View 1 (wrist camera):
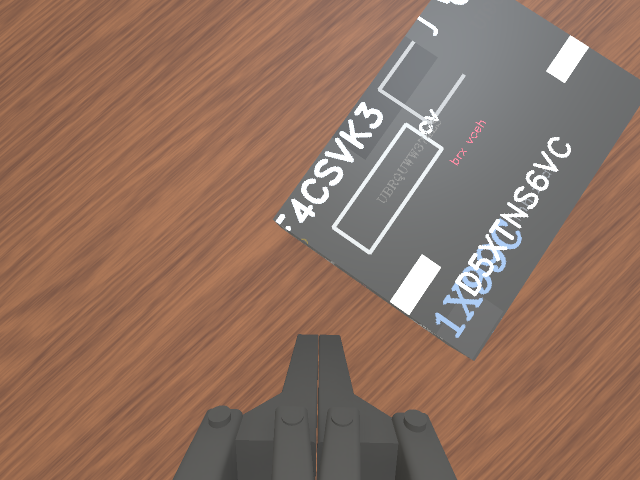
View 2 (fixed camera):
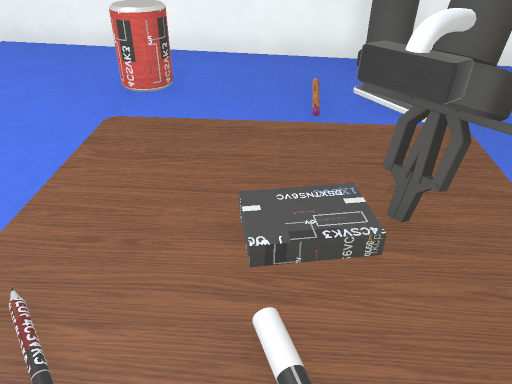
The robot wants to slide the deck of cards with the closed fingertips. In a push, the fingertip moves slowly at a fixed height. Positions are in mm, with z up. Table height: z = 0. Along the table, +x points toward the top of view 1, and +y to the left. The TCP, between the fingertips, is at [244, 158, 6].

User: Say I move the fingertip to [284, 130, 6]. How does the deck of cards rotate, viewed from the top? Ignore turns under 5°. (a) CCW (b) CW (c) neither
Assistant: c

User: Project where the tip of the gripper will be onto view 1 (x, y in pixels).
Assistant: [403, 230]

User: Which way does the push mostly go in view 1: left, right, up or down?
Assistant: up

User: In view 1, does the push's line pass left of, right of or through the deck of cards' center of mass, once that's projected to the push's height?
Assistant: Through it
